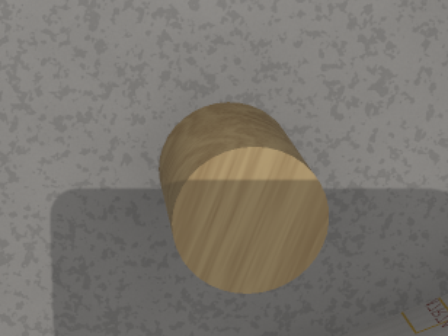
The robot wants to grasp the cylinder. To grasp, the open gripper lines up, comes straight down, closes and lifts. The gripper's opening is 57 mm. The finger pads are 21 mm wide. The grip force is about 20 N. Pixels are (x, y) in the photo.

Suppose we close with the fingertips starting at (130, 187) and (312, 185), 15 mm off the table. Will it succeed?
Yes
